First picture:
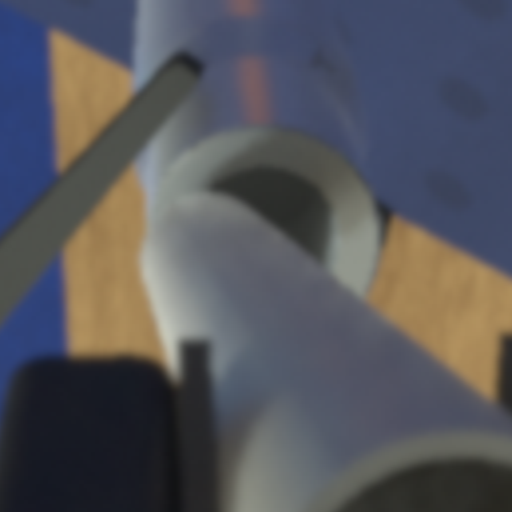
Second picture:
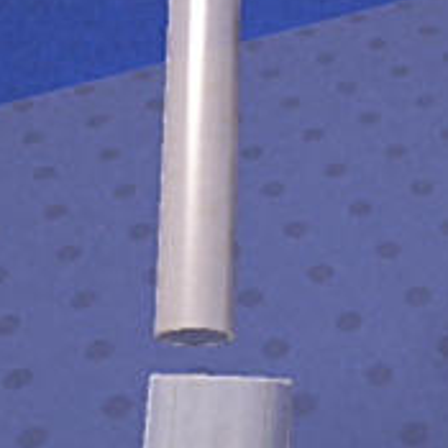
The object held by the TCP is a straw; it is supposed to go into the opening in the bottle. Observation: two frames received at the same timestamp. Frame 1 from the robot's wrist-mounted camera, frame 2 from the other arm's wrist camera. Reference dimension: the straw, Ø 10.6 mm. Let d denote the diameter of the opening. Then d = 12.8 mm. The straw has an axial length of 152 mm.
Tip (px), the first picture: (206, 259)
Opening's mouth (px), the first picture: (263, 243)
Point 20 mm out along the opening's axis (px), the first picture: (272, 303)
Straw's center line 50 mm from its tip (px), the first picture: (242, 311)
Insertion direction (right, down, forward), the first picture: [0.00, -0.35, 0.94]
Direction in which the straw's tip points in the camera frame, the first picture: [-0.03, -0.19, 0.98]
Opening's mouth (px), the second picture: (222, 377)
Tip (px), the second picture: (194, 336)
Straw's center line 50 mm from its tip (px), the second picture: (204, 20)
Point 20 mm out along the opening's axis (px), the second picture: (233, 238)
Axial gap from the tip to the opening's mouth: 5 mm
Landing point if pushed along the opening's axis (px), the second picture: (191, 376)
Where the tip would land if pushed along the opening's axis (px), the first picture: (206, 244)
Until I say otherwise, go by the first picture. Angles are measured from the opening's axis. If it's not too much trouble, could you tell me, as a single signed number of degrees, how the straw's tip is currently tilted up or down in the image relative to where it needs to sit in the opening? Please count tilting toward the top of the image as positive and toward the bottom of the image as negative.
-10°
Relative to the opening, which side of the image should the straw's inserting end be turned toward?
Right
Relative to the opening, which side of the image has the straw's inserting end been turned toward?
Left
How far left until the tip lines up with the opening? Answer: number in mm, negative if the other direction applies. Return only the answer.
-5
